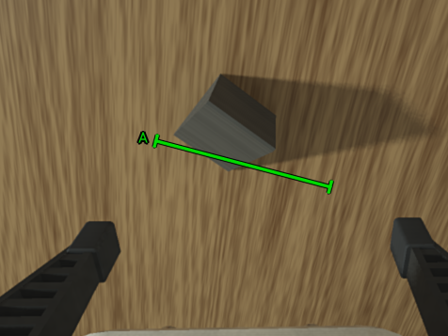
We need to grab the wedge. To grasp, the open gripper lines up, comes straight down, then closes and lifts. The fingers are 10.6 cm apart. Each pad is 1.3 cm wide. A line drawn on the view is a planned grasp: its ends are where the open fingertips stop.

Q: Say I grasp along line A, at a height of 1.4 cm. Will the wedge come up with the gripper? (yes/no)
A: no
